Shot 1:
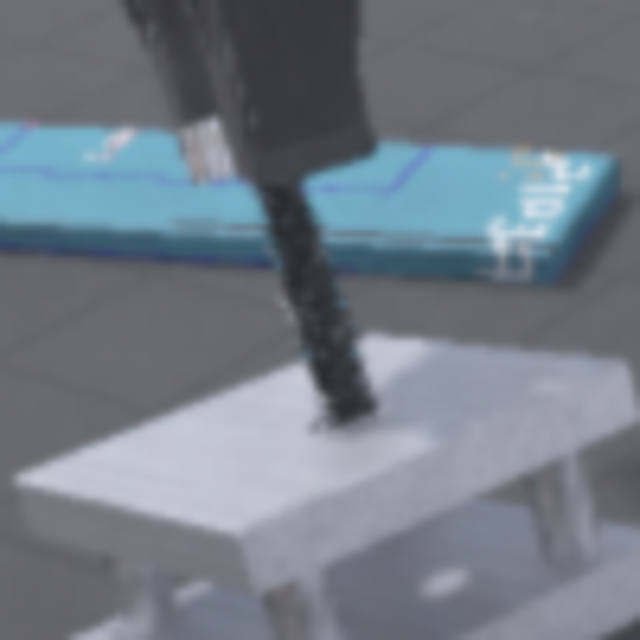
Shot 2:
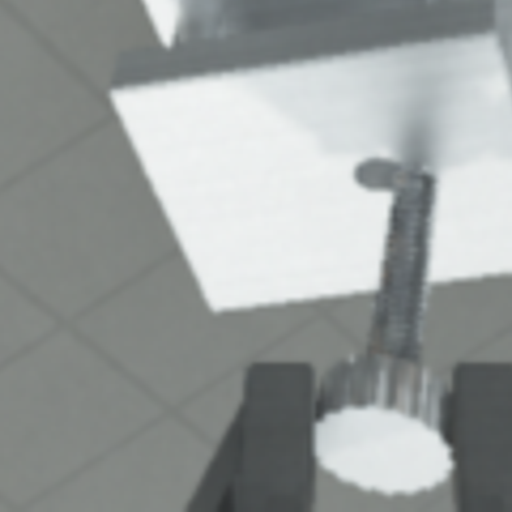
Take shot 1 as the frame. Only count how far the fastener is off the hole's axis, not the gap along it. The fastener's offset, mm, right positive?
0.8 mm
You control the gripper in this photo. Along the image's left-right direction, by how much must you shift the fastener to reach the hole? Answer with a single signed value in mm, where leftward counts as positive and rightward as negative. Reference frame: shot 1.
+0.8 mm
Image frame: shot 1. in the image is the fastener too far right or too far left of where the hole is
too far right
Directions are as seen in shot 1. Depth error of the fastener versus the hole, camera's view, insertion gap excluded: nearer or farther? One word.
nearer
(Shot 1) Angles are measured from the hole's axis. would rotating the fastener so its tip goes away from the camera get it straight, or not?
yes
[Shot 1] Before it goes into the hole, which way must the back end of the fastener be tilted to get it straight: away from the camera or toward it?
The back end must be tilted 7° toward the camera.
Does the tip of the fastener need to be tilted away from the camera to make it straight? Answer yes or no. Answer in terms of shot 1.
yes
